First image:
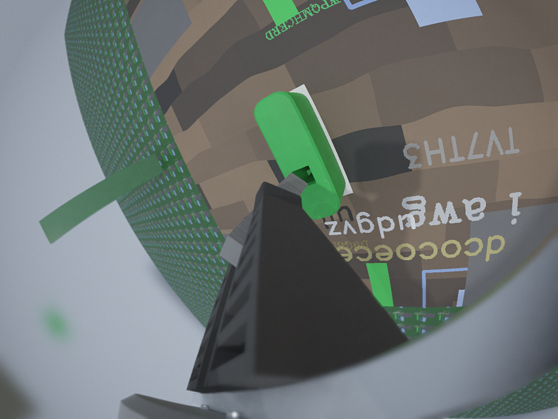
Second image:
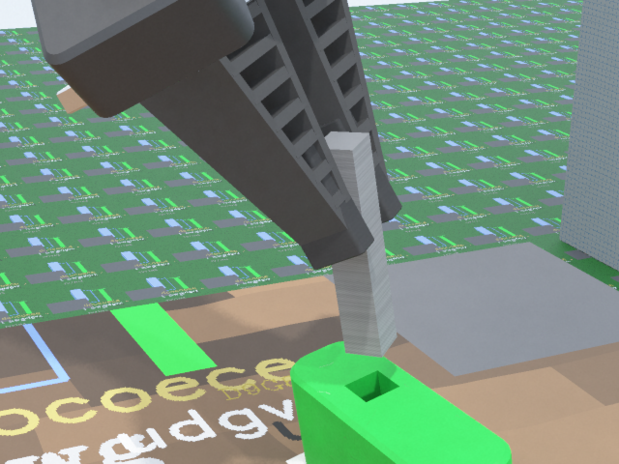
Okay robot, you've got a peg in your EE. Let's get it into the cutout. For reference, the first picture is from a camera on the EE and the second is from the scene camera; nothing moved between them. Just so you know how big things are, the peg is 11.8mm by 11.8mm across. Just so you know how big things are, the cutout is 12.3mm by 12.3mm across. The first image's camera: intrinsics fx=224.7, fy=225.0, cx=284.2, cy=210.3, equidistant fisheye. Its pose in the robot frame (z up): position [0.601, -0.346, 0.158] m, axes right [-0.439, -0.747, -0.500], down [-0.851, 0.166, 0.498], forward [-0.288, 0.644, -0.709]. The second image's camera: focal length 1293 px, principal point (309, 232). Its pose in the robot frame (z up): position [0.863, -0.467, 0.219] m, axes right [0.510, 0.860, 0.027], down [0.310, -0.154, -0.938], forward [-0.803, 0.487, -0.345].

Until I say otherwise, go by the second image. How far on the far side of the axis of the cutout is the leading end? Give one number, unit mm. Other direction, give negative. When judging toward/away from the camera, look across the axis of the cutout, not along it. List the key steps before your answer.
The second image: leading end at (371, 344), cutout at (371, 386)
The first image: leading end at (294, 185), cutout at (303, 177)
Let g be the gap along the axis, d the offset away from the second image's camera, and s the offset to the right in the second image
s ≈ 1.7 mm
In the second image it looks 12.1 mm out along the axis: 0.84 g + 0.54 d = 12.1
In the first image it looks -1.1 mm across the axis (right is positive): 0.55 d - 0.84 s = -1.1
Solving: g = 14.0 mm, d = 0.6 mm
Final answer: +0.6
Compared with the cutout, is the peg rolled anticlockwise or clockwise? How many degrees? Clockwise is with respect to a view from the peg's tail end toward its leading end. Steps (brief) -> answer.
Across its leading end, its midline runs from (353, 342) to (389, 347)
Matched to the cutout, that would run from (360, 337) to (382, 352)
So it's rolled about 34° anticlockwise
Final answer: 34 deg anticlockwise
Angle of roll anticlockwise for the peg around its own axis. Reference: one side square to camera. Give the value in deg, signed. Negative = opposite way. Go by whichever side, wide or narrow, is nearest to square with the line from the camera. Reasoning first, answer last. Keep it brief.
Across its leading end, its midline runs from (353, 342) to (389, 347)
Square to the camera, that would run from (351, 347) to (391, 342)
So it's rolled about 27° clockwise
Final answer: -27
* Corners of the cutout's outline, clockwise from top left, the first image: (291, 171), (308, 165), (316, 182), (299, 188)
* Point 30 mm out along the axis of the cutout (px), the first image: (288, 196)
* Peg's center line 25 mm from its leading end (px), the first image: (279, 204)
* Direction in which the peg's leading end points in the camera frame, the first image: [0.34, -0.45, 0.82]
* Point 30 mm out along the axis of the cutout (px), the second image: (359, 300)
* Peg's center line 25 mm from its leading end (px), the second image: (360, 271)
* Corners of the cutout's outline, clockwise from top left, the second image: (344, 385), (377, 370), (400, 386), (366, 402)
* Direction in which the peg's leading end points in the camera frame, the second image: [0.15, 0.89, 0.44]
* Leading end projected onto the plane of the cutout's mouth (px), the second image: (377, 384)
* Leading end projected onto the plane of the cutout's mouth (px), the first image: (301, 177)
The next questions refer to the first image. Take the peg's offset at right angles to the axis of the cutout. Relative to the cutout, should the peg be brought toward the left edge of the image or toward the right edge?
It should be brought toward the right edge.
